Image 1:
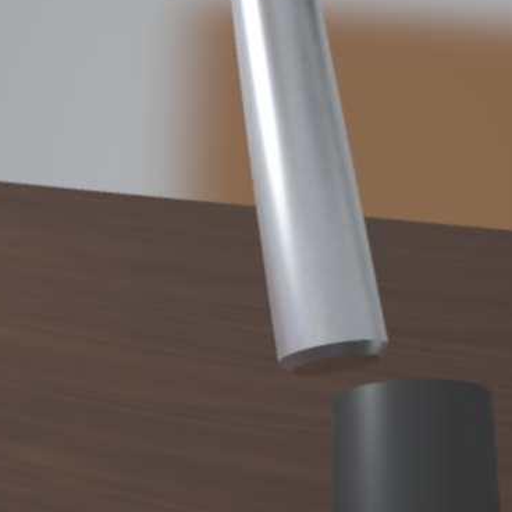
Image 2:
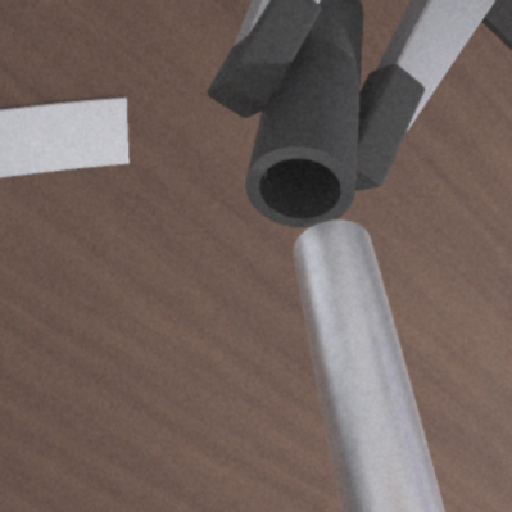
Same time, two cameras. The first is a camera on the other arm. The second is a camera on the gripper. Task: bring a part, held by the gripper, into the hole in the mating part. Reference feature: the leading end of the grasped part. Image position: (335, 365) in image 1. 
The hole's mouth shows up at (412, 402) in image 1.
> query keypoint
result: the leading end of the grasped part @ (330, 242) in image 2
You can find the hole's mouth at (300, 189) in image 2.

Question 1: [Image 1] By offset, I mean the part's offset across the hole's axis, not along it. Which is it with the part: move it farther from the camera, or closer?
Move it closer to the camera, 2 mm.

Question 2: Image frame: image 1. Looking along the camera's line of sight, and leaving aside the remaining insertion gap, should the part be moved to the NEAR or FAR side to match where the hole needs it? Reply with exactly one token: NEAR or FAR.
NEAR
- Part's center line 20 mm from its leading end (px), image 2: (354, 346)

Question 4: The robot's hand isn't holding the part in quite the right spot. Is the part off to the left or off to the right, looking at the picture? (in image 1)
It's off to the left.

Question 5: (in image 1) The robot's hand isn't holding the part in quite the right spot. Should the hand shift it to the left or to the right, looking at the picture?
It should shift it to the right.

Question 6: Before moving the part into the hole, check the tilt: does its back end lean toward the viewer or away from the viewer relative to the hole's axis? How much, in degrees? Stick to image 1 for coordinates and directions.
Toward, 8°
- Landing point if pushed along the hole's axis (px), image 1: (335, 407)
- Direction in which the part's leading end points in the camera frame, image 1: [0.17, 0.90, -0.39]
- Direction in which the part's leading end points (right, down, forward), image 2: [-0.20, -0.83, 0.51]
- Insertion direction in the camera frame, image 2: [0.01, -0.84, 0.54]
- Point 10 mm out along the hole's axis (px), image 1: (408, 316)
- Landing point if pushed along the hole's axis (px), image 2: (332, 221)
